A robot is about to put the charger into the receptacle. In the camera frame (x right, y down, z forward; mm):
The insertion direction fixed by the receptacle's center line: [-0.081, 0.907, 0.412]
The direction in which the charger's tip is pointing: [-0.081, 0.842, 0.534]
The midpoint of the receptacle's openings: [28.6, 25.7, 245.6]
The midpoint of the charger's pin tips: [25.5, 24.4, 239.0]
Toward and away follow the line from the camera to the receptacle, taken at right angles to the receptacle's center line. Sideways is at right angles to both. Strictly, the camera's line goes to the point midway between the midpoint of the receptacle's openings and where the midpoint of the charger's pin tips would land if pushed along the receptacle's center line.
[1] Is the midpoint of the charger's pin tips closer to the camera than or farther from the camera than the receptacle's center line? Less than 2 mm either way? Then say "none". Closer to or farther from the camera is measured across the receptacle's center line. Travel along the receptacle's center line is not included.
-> closer
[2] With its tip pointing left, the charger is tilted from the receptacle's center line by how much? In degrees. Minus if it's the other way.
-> 1
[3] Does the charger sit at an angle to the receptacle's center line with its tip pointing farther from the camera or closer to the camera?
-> farther
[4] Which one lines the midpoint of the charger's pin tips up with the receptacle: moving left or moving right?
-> right
